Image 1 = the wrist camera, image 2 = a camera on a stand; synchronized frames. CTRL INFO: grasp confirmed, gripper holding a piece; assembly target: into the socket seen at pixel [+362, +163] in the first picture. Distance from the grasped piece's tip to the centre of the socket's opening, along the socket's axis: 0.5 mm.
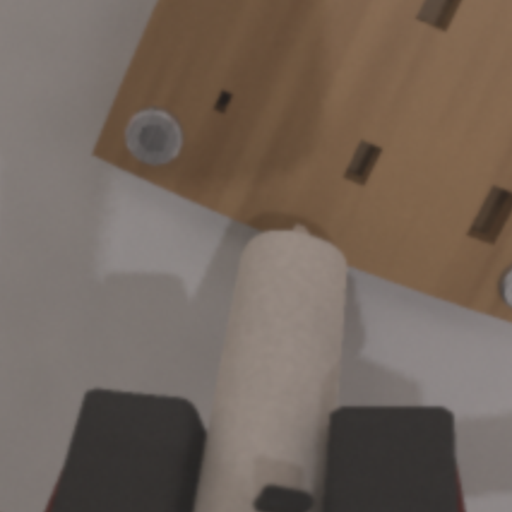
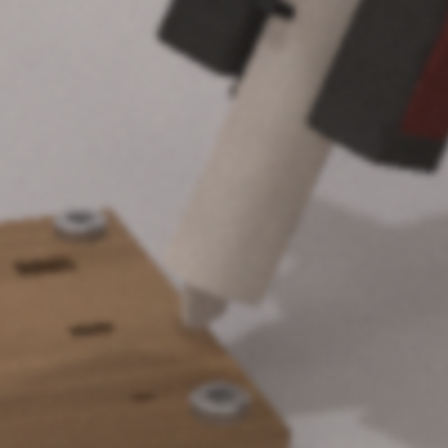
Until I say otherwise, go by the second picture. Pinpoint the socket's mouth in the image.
[92, 329]
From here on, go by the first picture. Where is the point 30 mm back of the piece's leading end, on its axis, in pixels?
[266, 476]
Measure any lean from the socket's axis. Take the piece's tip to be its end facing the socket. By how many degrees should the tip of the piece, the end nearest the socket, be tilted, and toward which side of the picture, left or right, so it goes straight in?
11° to the left
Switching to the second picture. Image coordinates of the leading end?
[192, 326]
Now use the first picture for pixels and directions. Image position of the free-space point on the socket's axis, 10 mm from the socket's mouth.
[372, 196]
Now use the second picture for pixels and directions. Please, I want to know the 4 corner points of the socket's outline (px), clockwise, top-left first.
[66, 327], [110, 321], [118, 331], [74, 337]
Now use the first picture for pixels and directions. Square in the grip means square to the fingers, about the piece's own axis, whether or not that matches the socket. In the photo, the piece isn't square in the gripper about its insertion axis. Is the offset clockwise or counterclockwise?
Clockwise
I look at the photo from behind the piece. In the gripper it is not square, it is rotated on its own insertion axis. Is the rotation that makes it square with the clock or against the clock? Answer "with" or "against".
against
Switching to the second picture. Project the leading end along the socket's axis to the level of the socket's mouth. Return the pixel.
[192, 330]
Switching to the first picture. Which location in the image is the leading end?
[297, 230]
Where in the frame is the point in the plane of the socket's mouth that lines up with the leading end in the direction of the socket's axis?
[297, 228]
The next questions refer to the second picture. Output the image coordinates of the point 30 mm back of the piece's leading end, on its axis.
[307, 69]
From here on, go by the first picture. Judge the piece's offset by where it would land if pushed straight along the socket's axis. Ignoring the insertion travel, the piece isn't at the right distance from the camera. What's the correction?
Bring it closer to the camera.
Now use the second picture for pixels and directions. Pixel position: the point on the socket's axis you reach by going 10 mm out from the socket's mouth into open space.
[94, 242]
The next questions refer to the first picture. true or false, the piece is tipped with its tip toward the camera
true
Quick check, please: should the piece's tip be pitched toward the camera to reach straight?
No
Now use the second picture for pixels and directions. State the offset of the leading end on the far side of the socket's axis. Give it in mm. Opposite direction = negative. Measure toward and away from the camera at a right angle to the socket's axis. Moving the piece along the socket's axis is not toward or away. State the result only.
0
